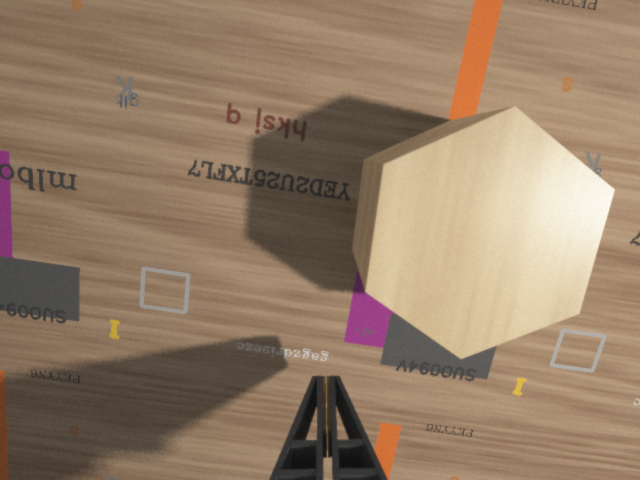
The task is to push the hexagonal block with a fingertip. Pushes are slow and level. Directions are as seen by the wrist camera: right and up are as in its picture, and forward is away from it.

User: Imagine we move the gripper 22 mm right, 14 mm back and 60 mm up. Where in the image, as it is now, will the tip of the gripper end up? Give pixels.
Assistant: (404, 201)

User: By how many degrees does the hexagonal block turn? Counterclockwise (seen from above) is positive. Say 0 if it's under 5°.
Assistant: -27
